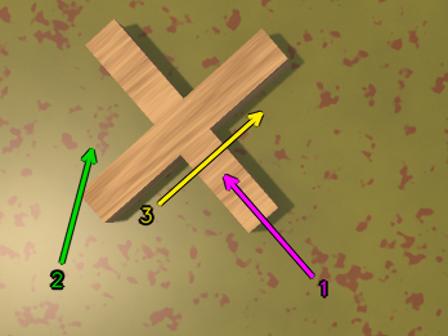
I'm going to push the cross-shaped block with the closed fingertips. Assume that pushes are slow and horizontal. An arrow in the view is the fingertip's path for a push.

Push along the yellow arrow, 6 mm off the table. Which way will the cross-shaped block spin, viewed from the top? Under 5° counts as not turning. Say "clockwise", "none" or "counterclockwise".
counterclockwise
